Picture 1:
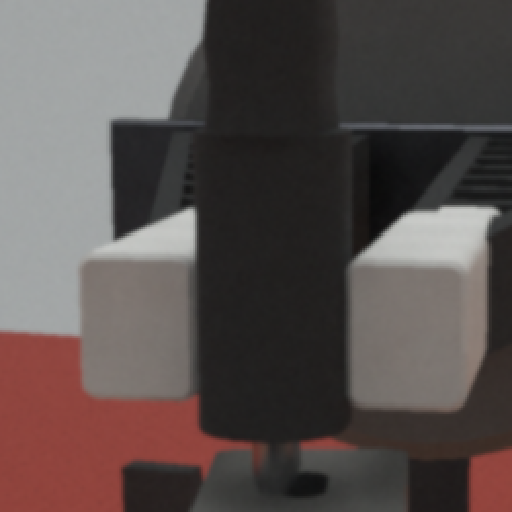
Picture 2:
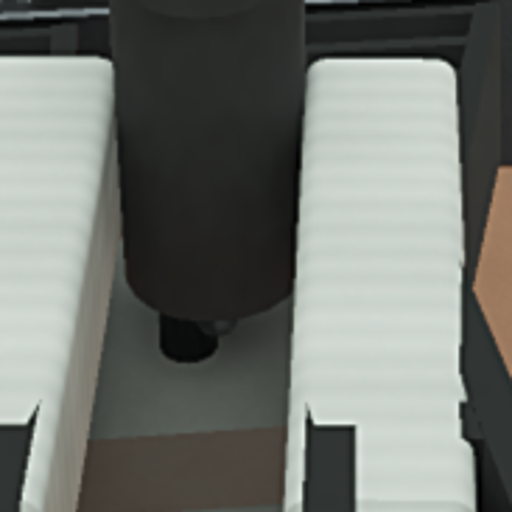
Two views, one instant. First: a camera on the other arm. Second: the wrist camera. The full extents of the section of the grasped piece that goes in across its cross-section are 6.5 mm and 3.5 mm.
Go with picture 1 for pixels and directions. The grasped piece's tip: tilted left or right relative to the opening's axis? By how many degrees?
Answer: left, 0.7 deg

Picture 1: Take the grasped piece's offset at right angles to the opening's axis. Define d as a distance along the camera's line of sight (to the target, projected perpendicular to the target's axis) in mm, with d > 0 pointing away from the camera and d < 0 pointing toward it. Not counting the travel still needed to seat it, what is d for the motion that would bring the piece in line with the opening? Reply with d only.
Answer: 1

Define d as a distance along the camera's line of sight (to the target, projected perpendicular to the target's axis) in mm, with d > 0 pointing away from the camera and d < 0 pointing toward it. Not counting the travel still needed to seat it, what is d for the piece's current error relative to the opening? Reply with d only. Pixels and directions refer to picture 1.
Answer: -1

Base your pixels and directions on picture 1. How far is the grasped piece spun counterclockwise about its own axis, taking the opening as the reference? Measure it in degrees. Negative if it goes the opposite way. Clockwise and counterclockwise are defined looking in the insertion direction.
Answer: -6.6

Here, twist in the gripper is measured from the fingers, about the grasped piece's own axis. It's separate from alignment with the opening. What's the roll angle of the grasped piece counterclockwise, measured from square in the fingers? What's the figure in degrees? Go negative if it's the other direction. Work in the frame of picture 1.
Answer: 0.0

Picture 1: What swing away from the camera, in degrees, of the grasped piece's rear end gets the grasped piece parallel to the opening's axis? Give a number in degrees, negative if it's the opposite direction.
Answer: -2.2

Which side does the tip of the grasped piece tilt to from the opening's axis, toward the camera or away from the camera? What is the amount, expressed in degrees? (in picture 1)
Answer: toward, 2.2 deg

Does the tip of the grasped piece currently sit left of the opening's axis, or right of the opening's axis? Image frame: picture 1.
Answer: left
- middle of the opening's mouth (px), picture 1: [304, 484]
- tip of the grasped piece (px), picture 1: [277, 486]
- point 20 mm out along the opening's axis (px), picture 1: [299, 249]
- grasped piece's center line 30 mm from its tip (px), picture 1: [273, 123]
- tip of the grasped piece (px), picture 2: [218, 312]
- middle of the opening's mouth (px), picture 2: [188, 328]
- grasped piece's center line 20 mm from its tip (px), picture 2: [210, 70]
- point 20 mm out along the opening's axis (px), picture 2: [180, 79]
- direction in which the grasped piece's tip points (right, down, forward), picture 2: [-0.01, 0.89, 0.46]
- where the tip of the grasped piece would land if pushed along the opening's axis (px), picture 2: [218, 314]
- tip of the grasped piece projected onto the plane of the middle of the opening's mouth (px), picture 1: [277, 488]
